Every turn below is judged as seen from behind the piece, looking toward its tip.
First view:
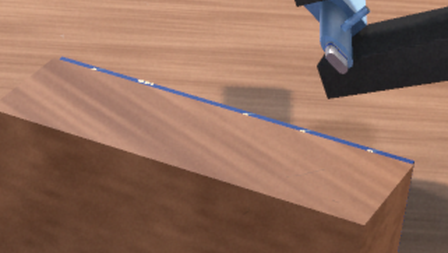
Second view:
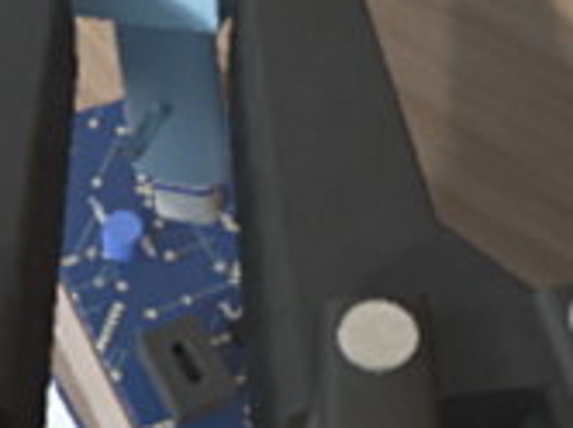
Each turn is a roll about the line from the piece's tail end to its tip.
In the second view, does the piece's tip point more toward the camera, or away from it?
away

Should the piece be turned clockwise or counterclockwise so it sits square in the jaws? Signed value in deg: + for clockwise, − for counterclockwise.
-23

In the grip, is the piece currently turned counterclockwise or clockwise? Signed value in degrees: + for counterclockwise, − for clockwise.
-23
